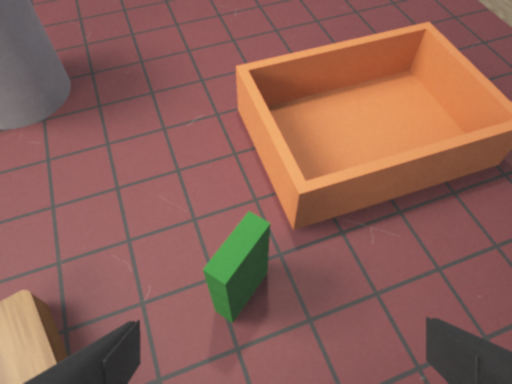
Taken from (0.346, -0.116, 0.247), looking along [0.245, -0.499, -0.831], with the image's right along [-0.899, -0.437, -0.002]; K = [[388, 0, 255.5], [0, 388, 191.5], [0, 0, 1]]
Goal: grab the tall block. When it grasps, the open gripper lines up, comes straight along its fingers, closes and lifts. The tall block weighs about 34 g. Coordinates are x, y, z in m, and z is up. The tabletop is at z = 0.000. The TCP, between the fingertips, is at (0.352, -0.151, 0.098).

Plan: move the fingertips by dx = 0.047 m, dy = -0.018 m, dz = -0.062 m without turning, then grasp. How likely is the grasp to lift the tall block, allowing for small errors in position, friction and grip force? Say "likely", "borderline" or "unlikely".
unlikely

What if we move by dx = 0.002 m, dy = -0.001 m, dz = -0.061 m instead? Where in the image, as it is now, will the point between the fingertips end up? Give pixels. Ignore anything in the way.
(273, 365)
